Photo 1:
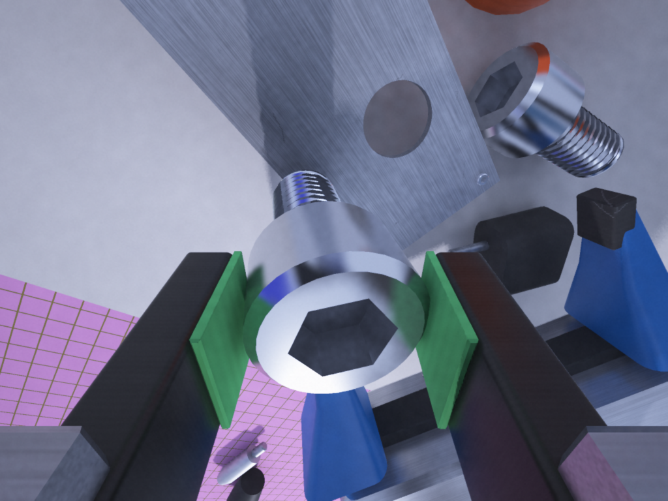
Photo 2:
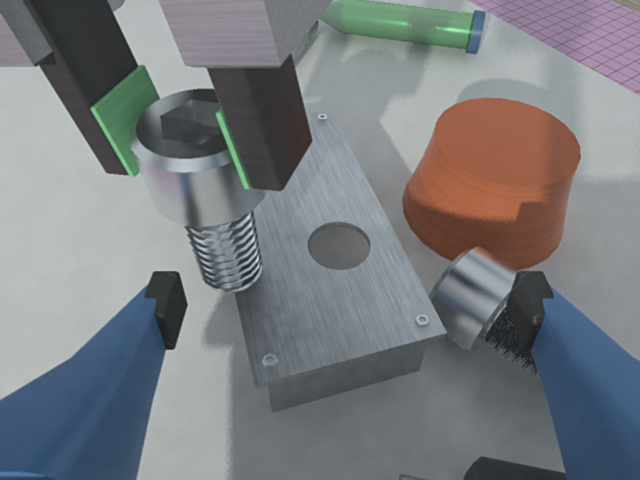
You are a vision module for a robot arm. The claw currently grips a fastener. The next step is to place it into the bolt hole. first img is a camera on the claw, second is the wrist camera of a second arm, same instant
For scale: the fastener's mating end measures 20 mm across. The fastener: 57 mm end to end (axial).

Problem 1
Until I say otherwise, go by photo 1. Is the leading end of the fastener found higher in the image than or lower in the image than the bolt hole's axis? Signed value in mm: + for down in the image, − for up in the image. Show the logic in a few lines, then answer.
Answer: Tip at (304, 199), bolt hole at (398, 121)
Gap along the axis ≈ 0.3 mm
Pushed straight in, it lands at (304, 199)
Its miss has a component of 72.5 px down in the image
Scale that way ≈ 3.33 px/mm
Offset = 72.5 / 3.33 = 21.8 mm
Answer: 21.8
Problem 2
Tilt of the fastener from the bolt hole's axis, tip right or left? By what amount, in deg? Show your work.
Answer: Tip at (304, 199)
50 mm back along its center line: (335, 311)
If it were straight, that would be at (340, 308)
The difference has a component of 5.2 px left
At about 5.61 px/mm, that's 5.2 / 5.61 = 0.9 mm
Its rear end leans asin(0.9 / 50) = 1° that way, so its tip points right
Answer: 1° right
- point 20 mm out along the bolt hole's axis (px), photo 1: (430, 135)
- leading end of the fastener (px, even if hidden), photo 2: (232, 269)
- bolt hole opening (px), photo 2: (339, 244)
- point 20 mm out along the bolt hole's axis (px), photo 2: (341, 202)
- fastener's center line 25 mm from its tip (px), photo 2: (218, 215)
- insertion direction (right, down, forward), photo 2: [-0.02, 0.66, 0.75]
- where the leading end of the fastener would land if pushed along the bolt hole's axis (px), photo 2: (232, 269)
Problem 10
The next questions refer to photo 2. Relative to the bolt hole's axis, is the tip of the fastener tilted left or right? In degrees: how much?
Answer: 1° right
